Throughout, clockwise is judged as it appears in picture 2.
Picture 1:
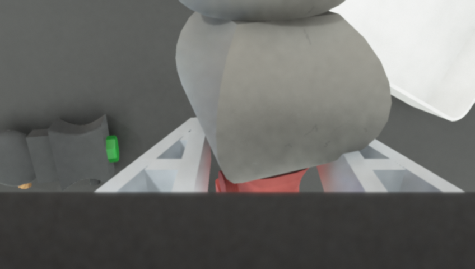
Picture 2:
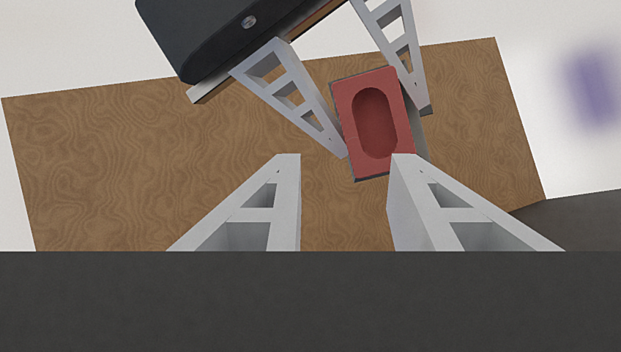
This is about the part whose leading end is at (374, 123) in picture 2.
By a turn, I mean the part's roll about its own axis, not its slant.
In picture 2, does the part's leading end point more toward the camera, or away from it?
Toward
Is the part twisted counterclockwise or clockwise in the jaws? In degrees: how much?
17.6° clockwise
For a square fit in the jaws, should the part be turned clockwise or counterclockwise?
Counterclockwise
